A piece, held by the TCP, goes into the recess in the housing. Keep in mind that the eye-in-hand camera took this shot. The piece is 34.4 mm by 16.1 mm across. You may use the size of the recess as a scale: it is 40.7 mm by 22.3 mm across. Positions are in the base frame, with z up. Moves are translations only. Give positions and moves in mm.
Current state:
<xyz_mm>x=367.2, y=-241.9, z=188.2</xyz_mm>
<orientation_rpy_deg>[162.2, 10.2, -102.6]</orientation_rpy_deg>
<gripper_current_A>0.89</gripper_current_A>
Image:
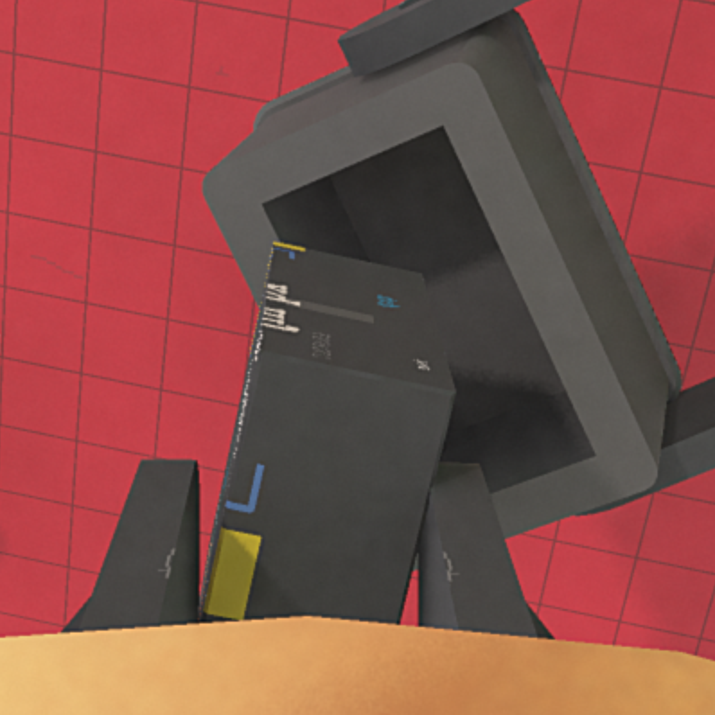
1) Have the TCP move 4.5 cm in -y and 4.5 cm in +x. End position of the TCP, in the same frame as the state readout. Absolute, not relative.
x=412.2, y=-286.9, z=188.2
